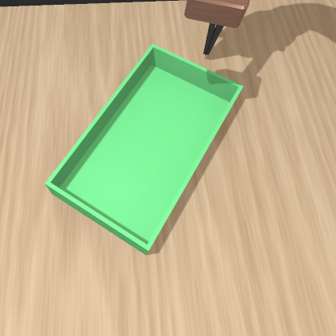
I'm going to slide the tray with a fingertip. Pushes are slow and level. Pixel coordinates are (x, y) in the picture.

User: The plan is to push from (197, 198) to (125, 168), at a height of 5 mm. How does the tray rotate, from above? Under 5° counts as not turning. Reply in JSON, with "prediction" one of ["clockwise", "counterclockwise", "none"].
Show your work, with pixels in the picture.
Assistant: In the picture, it goes mostly left.
The center of mass is at (148, 141).
The push's line passes below the center of mass.
Pushing left, below the center of mass, turns it clockwise.
Answer: {"prediction": "clockwise"}
